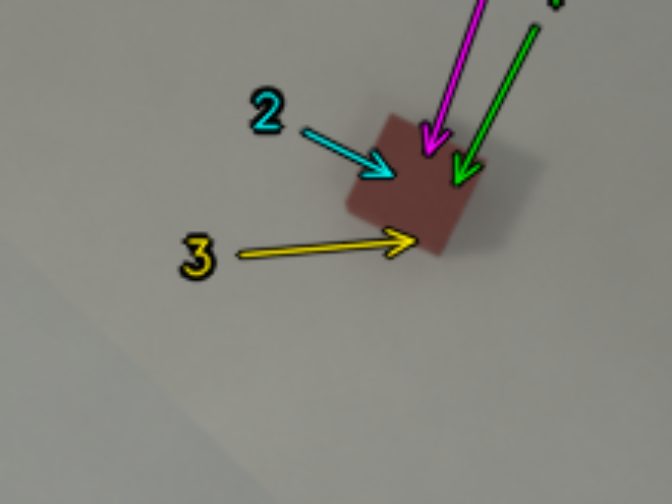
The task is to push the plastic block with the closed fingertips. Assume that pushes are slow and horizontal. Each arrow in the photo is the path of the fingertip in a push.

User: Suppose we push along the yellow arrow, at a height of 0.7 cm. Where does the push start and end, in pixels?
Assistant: From (240, 255) to (412, 240)

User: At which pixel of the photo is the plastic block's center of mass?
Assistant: (415, 186)

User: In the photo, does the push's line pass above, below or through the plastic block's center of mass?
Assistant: Below it

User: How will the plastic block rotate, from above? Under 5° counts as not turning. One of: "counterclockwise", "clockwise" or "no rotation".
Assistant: counterclockwise
